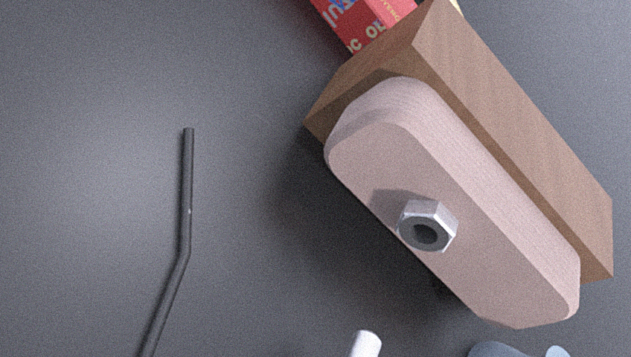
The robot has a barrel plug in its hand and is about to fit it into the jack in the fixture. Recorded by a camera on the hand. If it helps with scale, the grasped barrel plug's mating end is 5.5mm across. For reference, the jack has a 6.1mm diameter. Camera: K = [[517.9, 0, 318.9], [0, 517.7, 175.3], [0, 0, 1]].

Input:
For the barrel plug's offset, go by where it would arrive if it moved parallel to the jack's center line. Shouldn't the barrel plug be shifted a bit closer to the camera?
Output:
Yes

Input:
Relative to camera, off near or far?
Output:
Far

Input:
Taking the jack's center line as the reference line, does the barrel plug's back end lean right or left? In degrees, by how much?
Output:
0.8 degrees left

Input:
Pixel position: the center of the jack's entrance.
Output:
[423, 234]

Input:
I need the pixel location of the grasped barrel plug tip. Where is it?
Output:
[368, 336]

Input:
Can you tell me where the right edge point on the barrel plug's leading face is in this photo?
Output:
[378, 340]

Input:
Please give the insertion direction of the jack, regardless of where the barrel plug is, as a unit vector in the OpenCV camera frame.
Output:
[0.37, -0.64, 0.67]

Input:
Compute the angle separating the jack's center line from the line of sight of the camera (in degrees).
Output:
49.1

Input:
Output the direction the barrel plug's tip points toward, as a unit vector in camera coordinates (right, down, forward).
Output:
[0.38, -0.63, 0.67]

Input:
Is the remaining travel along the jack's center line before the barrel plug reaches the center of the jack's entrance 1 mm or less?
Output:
No

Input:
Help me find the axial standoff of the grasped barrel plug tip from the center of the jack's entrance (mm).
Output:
24.0

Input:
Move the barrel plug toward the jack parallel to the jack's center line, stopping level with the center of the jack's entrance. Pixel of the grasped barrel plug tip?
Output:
[401, 242]

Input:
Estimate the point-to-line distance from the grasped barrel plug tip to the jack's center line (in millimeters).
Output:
6.2
